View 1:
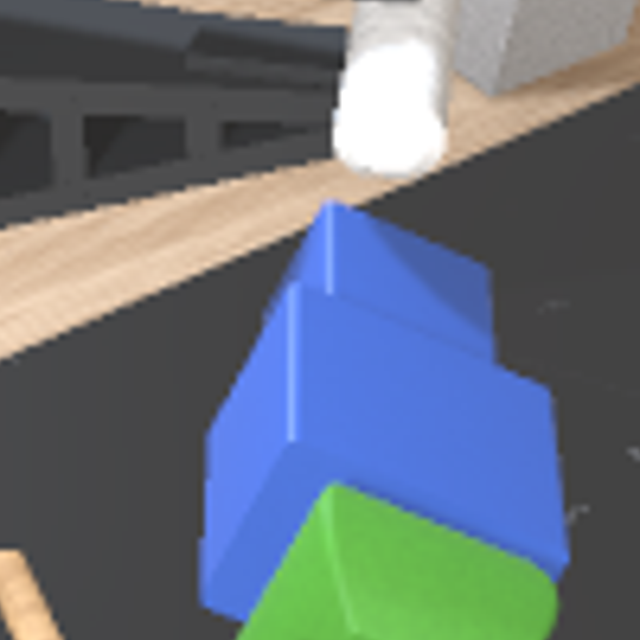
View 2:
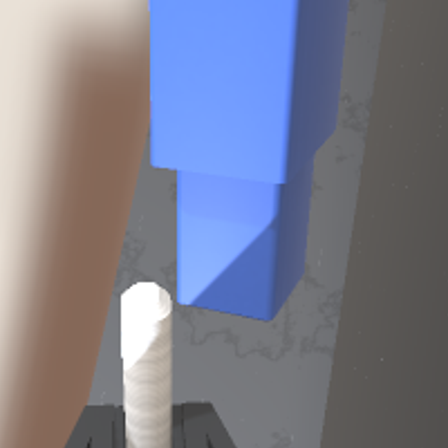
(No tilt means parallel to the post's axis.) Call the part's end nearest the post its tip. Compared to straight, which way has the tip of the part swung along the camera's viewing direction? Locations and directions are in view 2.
Toward the camera

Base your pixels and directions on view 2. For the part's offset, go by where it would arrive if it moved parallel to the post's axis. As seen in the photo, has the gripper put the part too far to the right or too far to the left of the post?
It has put it too far to the right.

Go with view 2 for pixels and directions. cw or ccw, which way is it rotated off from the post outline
cw

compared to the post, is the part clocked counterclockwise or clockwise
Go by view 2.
clockwise

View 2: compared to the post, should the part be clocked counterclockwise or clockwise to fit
counterclockwise
